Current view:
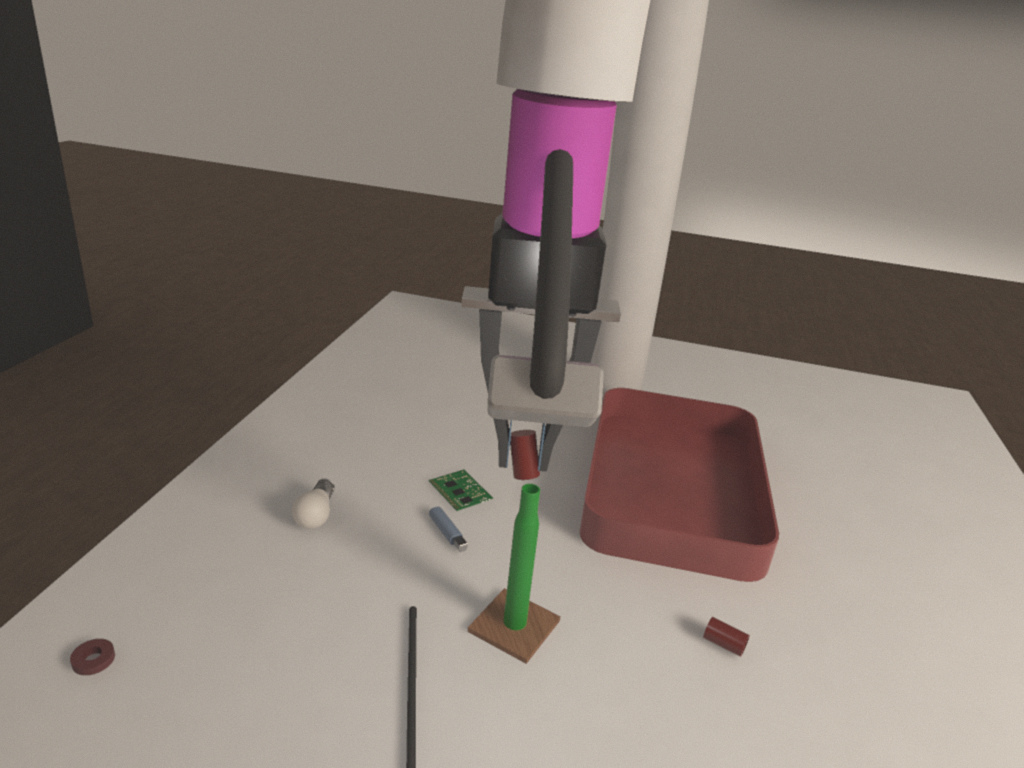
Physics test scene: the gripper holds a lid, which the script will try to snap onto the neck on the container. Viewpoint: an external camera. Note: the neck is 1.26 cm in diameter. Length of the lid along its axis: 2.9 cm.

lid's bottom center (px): [526, 476]
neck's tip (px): [530, 488]
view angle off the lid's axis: 73°
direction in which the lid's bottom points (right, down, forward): [0.10, 0.98, 0.17]
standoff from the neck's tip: 14 mm
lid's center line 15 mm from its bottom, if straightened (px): [529, 456]
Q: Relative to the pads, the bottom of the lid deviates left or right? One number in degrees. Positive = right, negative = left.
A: 11
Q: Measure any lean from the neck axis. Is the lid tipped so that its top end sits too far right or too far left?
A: left
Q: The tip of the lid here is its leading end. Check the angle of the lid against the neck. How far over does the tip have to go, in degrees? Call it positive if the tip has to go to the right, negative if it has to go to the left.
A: -12°
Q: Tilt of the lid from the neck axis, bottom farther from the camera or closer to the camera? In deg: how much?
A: 17° closer
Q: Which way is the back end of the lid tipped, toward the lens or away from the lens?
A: Away from the lens
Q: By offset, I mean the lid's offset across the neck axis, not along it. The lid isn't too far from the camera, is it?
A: No, it isn't.
